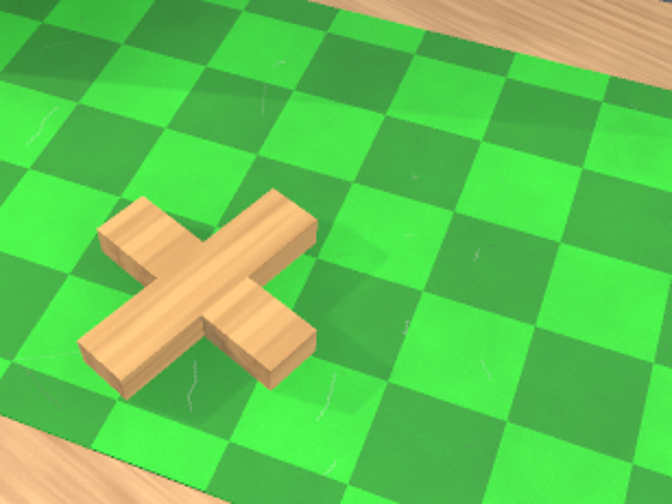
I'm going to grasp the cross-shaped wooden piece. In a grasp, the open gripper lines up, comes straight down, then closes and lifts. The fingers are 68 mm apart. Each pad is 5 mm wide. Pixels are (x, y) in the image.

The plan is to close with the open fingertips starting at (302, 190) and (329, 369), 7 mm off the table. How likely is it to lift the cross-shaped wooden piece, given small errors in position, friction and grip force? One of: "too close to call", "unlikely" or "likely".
unlikely
